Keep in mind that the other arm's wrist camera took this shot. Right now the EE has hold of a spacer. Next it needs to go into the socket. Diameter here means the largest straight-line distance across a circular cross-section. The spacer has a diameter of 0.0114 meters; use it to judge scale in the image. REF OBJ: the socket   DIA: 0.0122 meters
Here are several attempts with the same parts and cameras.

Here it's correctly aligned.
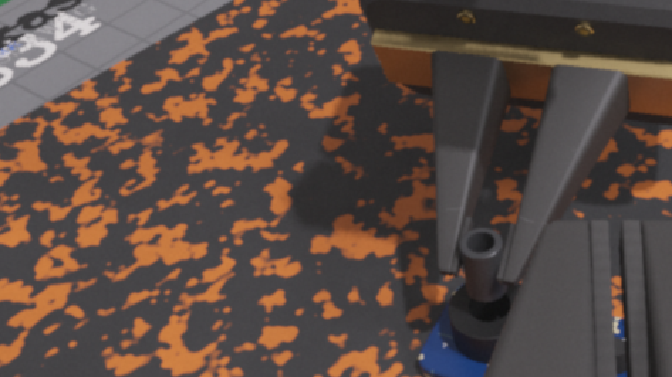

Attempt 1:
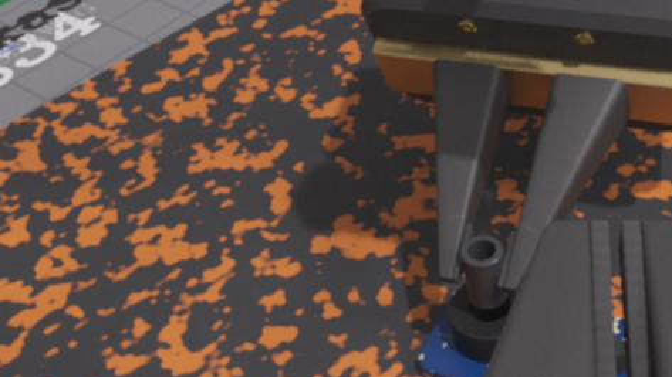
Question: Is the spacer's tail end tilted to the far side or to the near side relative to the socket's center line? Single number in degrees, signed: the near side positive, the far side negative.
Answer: 0
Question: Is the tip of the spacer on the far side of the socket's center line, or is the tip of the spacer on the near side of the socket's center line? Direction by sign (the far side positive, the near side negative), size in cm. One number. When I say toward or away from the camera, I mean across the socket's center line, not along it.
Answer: 0.01
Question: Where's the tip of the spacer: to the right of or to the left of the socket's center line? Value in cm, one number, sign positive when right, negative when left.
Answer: 0.00
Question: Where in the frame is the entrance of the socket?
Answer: (489, 305)
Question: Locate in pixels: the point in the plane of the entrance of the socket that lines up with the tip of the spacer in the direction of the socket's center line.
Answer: (489, 305)
